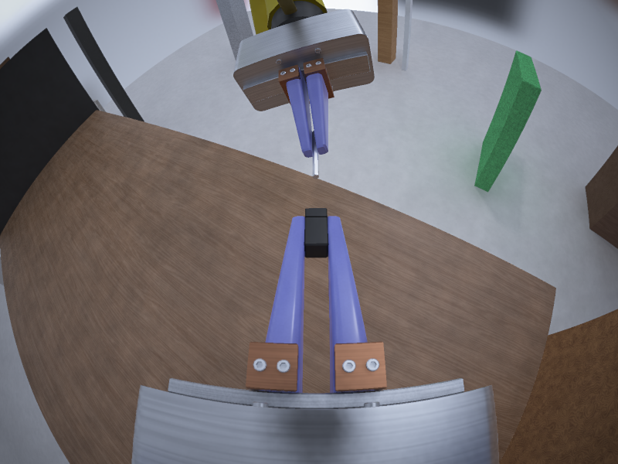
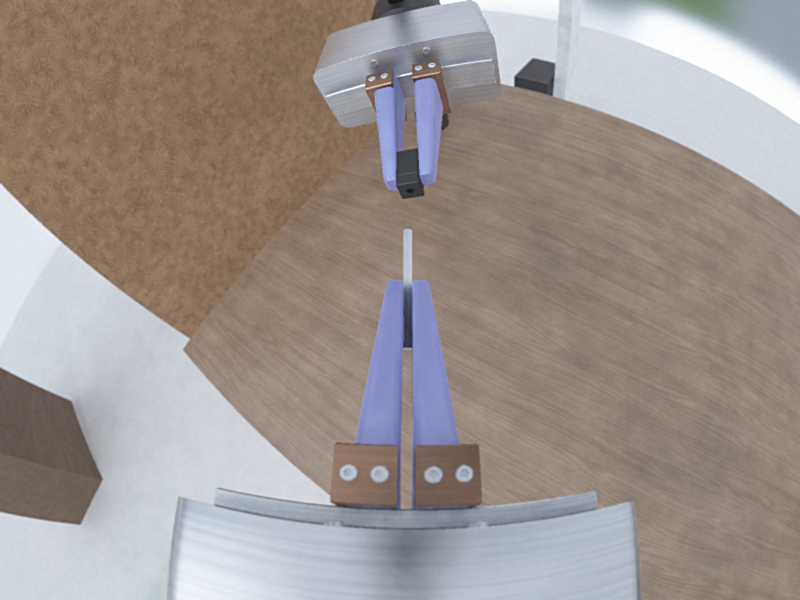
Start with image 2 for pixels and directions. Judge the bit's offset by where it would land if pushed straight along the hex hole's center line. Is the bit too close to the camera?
Yes.
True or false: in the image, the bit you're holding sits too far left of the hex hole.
True
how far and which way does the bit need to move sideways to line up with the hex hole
1 mm right
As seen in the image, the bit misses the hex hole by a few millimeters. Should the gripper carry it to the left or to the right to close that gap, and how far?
To the right, 1 mm
